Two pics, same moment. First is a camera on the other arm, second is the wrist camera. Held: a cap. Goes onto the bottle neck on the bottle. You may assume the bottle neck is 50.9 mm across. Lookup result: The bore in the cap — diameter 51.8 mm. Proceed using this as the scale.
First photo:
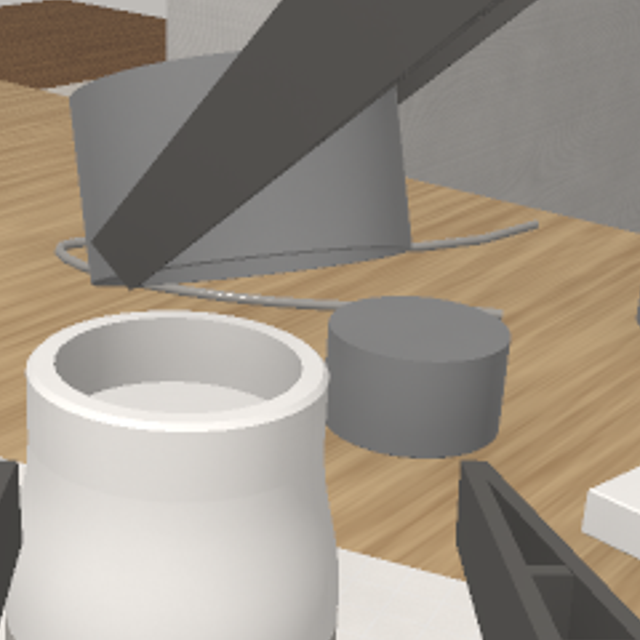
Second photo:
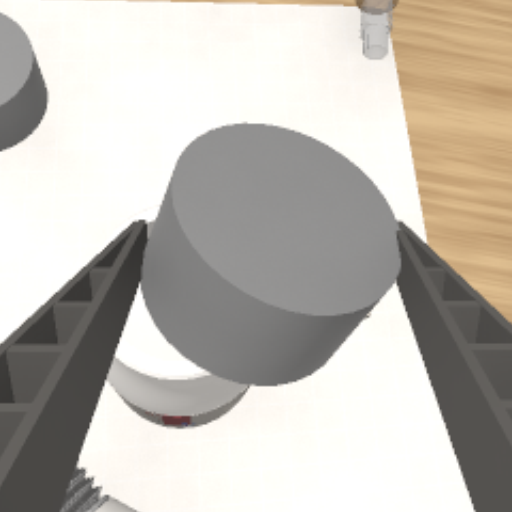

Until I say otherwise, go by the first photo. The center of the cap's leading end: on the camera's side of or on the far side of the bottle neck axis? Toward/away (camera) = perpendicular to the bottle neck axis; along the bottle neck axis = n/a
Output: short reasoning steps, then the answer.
The first photo: bottom at [251, 268], bottle neck at [179, 361]
The second photo: bottom at [247, 286], bottle neck at [181, 285]
Let g be the gap along the axis, d the offset away from the first photo's camera, and s the offset to the right in the first photo
s ≈ 11.8 mm
In the first photo it looks 16.5 mm out along the axis: 0.92 g + 0.38 d - 0.01 s = 16.5
In the second photo it looks 16.8 mm across the axis (right is positive): 0.91 d + 0.42 s = 16.8
Solving: g = 12.7 mm, d = 13.0 mm
Final answer: Far side
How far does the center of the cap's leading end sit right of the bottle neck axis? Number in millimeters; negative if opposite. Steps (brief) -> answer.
Bottom at [251, 268], bottle neck at [179, 361]
Gap along the axis ≈ 12.6 mm
Pushed straight on, it lands at [248, 336]
Its miss has a component of 68.7 px right
Scale that way ≈ 5.8 px/mm
Offset = 68.7 / 5.8 = 11.8 mm
Final answer: 11.8
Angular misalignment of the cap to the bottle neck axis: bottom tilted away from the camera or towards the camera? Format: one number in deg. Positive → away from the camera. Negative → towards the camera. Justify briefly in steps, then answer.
If it were straight, the cap would be seen about 71° from end-on
It's seen about 93° from end-on
Its top leans 93 - 71 = 22° away from the camera, so its bottom points towards the camera
Final answer: -22
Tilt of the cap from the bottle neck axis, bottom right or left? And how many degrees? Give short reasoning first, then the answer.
Bottom at [251, 268]
10 mm back along its center line: [245, 210]
If it were straight, that would be at [254, 212]
The difference has a component of 8.6 px left
At about 5.84 px/mm, that's 8.6 / 5.84 = 1.5 mm
Its top leans asin(1.5 / 10) = 9° that way, so its bottom points right
Final answer: 9° right
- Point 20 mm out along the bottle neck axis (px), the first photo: [181, 247]
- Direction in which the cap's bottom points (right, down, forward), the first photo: [0.11, 0.99, 0.07]
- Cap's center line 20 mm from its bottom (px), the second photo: [275, 239]
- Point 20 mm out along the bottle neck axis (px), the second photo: [180, 261]
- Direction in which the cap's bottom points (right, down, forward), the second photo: [-0.37, 0.63, 0.68]
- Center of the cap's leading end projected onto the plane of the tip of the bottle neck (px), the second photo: [243, 299]
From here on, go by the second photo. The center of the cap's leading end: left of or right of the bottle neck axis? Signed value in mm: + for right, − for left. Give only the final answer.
17.5
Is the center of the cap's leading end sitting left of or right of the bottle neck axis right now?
Right
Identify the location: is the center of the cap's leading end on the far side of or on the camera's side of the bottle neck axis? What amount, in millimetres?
2.4 mm to the camera's side
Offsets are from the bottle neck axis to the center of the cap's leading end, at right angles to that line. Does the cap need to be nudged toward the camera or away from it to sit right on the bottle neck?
Away from it
